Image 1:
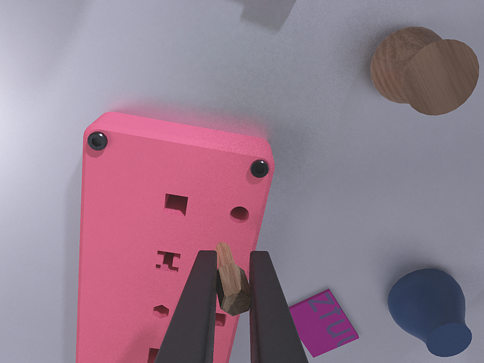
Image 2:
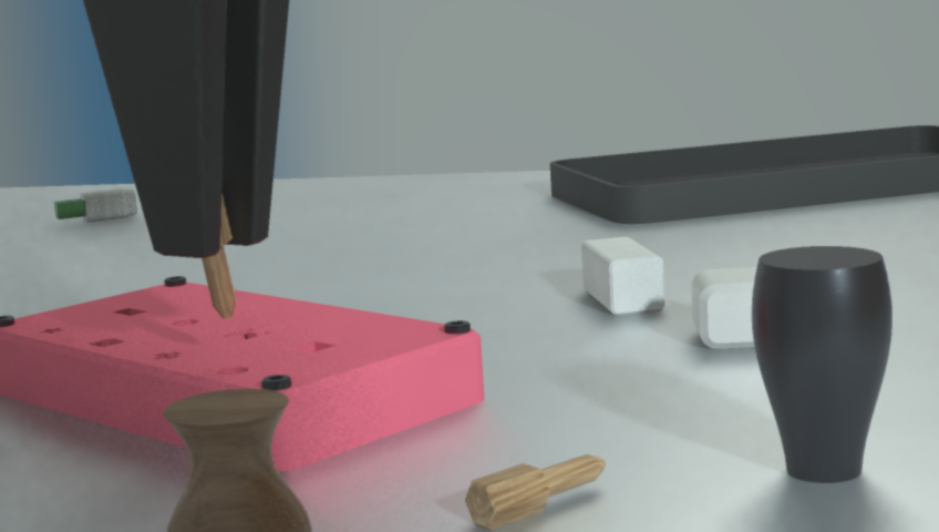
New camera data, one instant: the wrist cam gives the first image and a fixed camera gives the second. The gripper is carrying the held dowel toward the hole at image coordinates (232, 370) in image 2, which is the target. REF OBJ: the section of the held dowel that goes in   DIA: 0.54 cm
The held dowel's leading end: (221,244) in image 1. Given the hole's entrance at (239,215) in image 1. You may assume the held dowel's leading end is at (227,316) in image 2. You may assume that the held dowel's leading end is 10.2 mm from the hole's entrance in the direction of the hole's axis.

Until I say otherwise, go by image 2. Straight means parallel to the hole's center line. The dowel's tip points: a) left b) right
b

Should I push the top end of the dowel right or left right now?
Right

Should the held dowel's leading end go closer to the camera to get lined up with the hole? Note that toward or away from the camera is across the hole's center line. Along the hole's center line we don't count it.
yes

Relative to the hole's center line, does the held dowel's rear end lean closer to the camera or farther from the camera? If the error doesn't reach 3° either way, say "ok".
closer

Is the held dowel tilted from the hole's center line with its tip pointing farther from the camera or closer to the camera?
farther
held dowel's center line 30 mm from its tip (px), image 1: (236,302)
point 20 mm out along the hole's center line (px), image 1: (239,245)
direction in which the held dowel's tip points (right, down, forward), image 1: [-0.19, -0.40, 0.90]
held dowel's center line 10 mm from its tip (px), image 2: (218,275)
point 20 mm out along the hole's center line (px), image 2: (223,281)
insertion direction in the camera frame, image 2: [0.06, 0.98, 0.19]
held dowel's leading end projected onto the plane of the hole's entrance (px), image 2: (231,360)
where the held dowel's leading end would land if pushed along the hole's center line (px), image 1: (222,229)

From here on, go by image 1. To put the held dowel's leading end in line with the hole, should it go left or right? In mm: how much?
right, 6.2 mm
